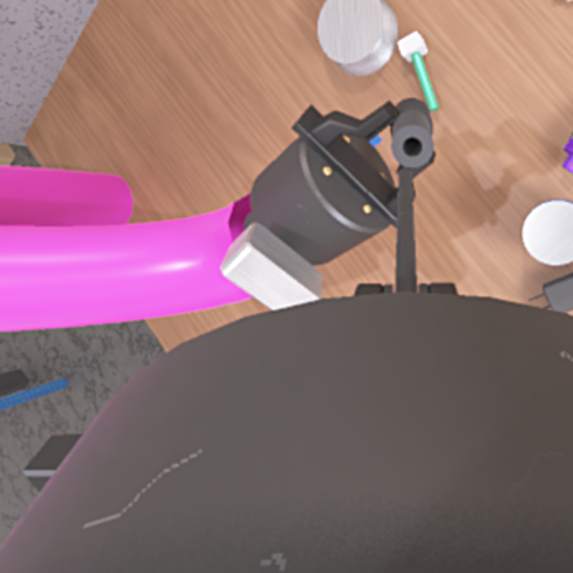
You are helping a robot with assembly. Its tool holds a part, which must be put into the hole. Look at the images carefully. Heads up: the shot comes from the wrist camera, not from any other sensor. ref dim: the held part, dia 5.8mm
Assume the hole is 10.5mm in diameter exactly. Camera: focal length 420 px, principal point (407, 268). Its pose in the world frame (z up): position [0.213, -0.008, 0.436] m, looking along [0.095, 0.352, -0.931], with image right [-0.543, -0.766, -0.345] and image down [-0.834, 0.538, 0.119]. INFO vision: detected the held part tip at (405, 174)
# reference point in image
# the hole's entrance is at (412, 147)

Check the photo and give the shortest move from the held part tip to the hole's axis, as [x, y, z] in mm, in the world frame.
[-3.4, -1.4, -2.2]
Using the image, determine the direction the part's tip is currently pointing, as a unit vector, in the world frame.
[0.53, 0.02, -0.85]
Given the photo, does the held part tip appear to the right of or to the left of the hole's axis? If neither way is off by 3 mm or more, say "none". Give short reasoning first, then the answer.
Tip at (405, 174), hole at (412, 147)
Gap along the axis ≈ 44.9 mm
Pushed straight in, it lands at (405, 142)
Its miss has a component of 7.1 px to the left
Scale that way ≈ 1.94 px/mm
Offset = 7.1 / 1.94 = 3.7 mm
Answer: Left
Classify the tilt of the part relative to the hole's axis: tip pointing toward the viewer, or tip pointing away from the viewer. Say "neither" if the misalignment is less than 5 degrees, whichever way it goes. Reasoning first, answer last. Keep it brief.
Tip at (405, 174)
50 mm back along its center line: (405, 227)
If it were straight, that would be at (405, 230)
The difference has a component of 3.4 px toward the viewer
At about 2.71 px/mm, that's 3.4 / 2.71 = 1.3 mm
Its back end leans asin(1.3 / 50) = 1° that way, so its tip points away from the viewer
Answer: neither
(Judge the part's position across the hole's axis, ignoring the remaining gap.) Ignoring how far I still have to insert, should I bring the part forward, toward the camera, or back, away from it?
I should bring it back.
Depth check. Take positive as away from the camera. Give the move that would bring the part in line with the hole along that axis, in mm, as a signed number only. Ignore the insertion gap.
+2.3
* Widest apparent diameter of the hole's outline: 20 px
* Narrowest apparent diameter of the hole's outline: 20 px
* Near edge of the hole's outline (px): (412, 136)
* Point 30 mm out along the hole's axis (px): (413, 167)
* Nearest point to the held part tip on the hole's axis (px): (413, 179)
